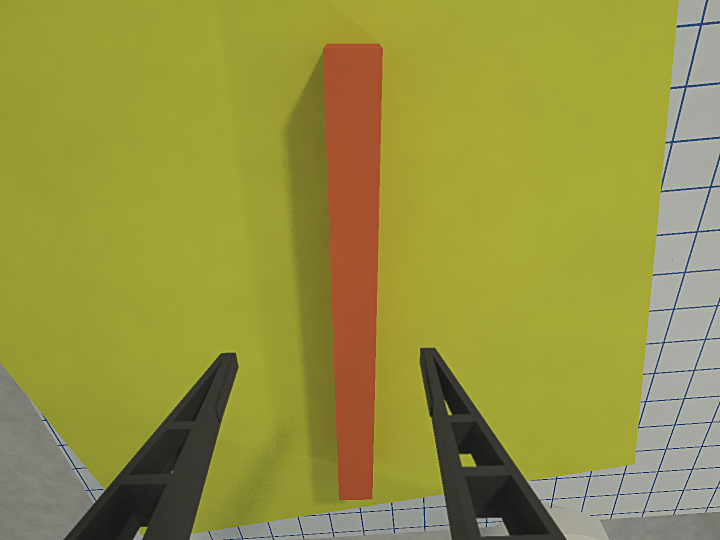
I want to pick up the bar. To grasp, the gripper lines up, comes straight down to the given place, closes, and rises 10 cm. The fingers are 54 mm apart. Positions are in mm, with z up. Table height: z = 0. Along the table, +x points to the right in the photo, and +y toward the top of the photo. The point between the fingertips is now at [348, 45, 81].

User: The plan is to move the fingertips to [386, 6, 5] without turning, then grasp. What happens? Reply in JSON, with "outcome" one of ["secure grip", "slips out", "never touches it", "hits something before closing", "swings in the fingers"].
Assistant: {"outcome": "hits something before closing"}

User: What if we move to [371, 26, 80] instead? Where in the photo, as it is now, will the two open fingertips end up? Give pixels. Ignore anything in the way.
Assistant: [317, 401] and [487, 397]

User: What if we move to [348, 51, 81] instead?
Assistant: [234, 343] and [421, 339]

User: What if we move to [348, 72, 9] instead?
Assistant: [267, 188] and [401, 184]
